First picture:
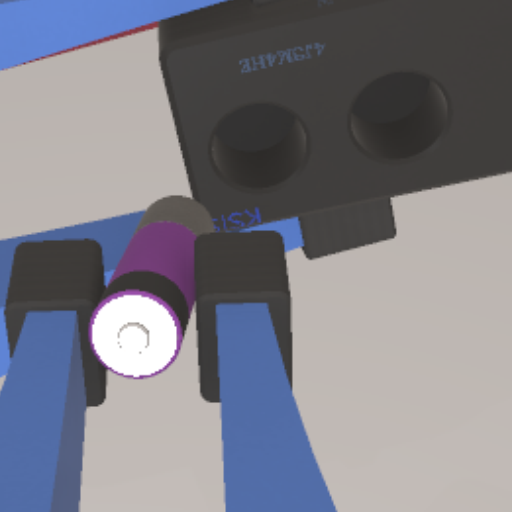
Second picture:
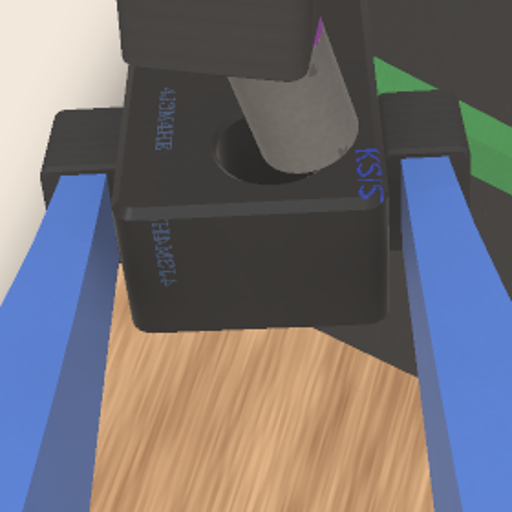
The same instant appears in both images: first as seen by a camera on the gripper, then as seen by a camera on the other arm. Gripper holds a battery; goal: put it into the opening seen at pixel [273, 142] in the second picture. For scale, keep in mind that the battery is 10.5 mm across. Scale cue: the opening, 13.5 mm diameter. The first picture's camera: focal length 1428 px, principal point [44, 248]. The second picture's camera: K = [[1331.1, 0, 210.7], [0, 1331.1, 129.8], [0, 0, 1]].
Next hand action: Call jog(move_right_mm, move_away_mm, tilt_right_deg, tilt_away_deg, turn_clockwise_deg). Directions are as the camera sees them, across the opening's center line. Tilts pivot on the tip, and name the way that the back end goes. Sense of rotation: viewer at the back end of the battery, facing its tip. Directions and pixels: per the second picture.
jog(-4.0, 13.5, 14, 5, 0)
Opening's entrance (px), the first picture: [259, 148]
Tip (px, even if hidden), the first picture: [177, 230]
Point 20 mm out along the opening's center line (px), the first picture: [271, 210]
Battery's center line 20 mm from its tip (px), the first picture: [160, 272]
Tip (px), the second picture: [310, 137]
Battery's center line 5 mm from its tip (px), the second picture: [296, 104]
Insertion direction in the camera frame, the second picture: [0.09, 0.77, 0.63]
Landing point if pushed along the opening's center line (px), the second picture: [314, 219]
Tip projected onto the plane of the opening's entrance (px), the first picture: [175, 194]
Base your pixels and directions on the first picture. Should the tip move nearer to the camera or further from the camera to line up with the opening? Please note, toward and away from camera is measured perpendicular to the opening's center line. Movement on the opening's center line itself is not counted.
Nearer
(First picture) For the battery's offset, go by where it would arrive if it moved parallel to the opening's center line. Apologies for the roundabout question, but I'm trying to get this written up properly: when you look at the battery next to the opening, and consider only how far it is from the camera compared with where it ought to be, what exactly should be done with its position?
Move it closer to the camera
